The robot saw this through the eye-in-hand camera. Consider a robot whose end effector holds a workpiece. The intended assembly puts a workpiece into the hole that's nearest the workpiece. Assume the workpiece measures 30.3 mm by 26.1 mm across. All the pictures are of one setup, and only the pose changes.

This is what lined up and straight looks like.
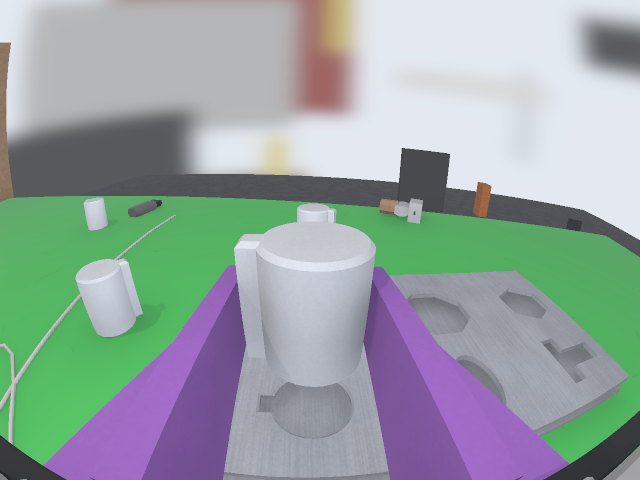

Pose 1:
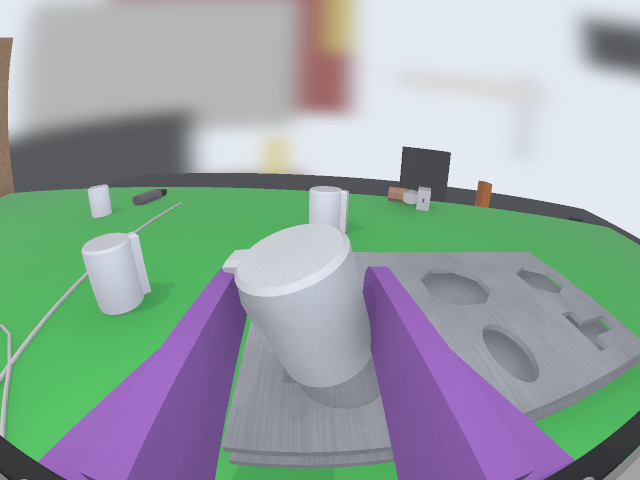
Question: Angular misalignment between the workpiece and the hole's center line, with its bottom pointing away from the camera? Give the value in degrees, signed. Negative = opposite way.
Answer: +9
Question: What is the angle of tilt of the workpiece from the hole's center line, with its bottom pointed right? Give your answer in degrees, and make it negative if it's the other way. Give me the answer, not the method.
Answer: +16
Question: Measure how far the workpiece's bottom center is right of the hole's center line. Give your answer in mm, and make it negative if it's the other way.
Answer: -4.9
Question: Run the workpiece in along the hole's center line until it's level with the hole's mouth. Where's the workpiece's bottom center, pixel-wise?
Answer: [326, 371]
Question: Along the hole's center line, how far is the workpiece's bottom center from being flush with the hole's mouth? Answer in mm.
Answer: 9.3 mm

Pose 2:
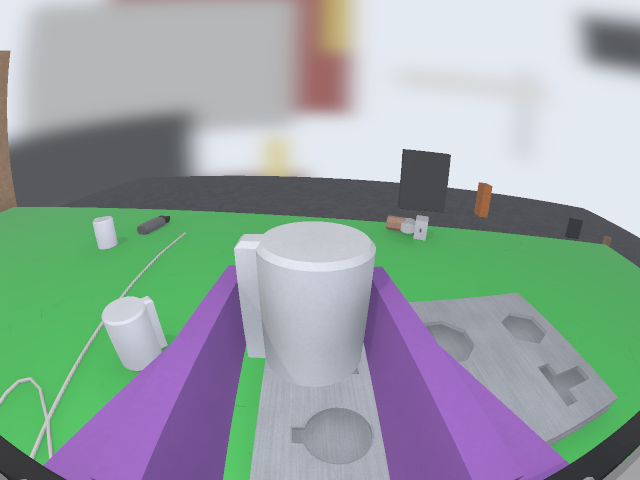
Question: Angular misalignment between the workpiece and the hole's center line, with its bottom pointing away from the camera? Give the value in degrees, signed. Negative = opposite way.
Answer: 0
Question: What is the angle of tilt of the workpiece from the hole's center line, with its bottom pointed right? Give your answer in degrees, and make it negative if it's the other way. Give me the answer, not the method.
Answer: -1
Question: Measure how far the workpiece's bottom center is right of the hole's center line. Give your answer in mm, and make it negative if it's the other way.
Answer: -9.7
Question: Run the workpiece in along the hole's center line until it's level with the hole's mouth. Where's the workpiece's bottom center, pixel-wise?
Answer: [312, 433]
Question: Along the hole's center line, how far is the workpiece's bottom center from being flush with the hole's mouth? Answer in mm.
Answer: 45.1 mm
